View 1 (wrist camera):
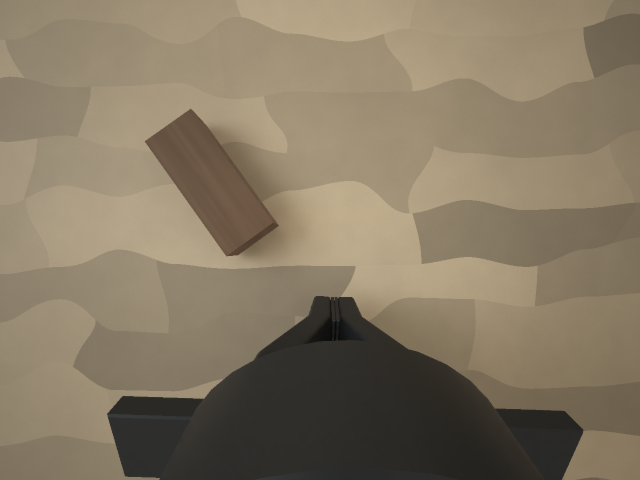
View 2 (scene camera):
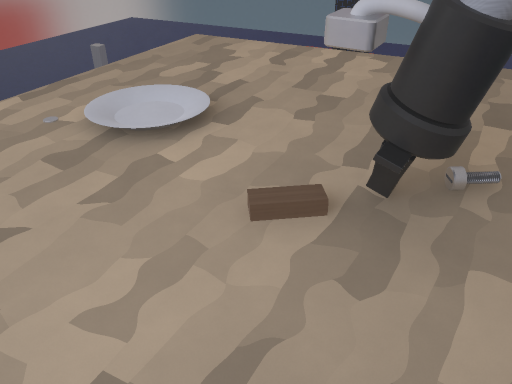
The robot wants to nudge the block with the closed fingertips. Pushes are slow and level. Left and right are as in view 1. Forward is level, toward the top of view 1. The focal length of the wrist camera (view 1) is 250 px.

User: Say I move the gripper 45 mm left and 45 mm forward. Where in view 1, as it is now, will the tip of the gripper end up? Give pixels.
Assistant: [243, 226]

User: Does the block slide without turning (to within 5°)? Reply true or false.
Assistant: true
